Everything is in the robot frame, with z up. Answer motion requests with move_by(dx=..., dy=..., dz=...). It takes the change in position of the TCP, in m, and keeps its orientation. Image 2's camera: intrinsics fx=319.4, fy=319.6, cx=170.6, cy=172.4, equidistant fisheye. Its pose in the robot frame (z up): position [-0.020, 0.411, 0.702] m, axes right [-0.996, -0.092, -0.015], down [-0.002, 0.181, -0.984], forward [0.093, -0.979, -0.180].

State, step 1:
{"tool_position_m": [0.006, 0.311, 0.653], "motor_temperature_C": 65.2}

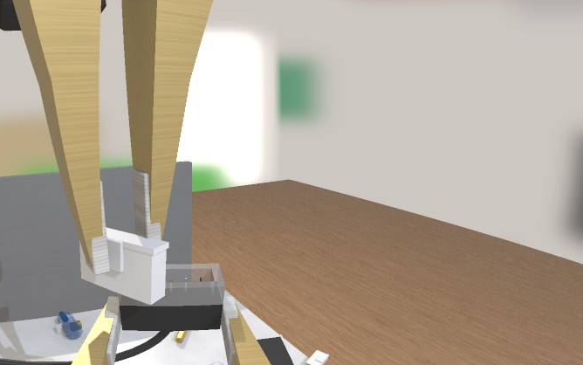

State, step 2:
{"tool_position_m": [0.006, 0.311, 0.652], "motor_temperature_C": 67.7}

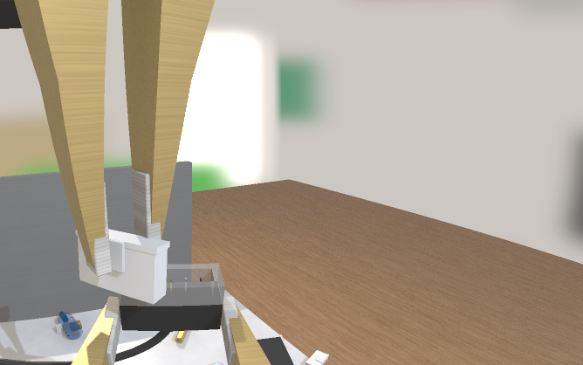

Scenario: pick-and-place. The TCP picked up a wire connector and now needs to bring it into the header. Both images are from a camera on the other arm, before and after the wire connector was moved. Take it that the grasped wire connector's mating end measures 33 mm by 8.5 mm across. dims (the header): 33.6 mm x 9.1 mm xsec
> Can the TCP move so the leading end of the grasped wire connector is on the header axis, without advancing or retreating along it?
move_by(dx=-0.017, dy=-0.013, dz=0.001)
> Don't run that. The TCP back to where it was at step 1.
move_by(dx=0.000, dy=0.000, dz=0.001)
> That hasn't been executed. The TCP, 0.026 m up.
move_by(dx=0.000, dy=0.000, dz=0.026)
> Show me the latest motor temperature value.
67.7 C
